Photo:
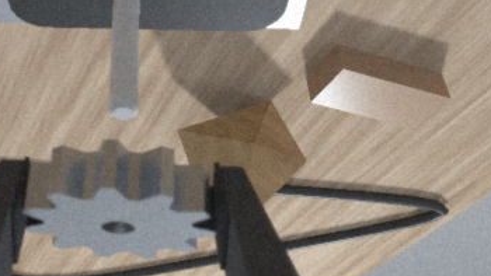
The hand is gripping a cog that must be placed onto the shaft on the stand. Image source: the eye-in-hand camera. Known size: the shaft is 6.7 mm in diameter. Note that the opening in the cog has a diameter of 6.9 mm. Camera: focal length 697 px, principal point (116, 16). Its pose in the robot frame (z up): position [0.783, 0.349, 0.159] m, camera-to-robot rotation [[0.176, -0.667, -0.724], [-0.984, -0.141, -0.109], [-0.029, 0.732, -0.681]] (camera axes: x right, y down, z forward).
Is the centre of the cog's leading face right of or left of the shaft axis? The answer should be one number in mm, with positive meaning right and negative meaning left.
-0.2
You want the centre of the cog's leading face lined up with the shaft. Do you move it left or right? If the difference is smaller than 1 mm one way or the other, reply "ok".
ok
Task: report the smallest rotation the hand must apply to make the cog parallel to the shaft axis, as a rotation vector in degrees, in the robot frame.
[1, 7, 0]
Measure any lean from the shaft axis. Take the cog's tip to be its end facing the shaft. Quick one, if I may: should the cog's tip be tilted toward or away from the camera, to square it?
Away
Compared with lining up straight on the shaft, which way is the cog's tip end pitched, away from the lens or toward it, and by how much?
Toward the lens, 6°
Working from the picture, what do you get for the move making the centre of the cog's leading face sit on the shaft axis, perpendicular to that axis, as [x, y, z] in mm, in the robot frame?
[0.8, 0.0, 0.0]
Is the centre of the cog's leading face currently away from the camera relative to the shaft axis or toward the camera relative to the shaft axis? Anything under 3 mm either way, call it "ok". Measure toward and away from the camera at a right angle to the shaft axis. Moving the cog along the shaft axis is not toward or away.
ok
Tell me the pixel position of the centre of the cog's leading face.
(120, 182)
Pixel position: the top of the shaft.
(123, 113)
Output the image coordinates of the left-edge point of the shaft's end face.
(112, 113)
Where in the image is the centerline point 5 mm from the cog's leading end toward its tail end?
(119, 205)
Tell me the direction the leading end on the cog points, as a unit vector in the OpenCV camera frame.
[0.06, -0.80, 0.60]
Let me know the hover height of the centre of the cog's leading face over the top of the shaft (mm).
16.7 mm
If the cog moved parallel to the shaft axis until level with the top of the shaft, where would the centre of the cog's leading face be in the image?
(122, 115)
